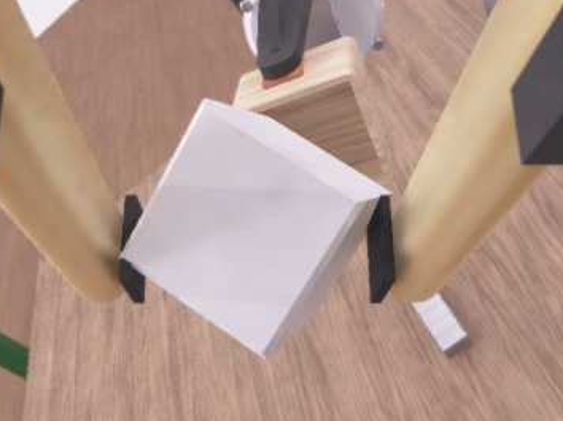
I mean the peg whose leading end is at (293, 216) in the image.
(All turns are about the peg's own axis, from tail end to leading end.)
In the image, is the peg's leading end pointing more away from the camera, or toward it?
away
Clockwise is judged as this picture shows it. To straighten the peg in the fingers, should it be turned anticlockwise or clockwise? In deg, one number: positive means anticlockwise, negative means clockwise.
31.2
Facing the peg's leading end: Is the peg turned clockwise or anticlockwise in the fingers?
anticlockwise
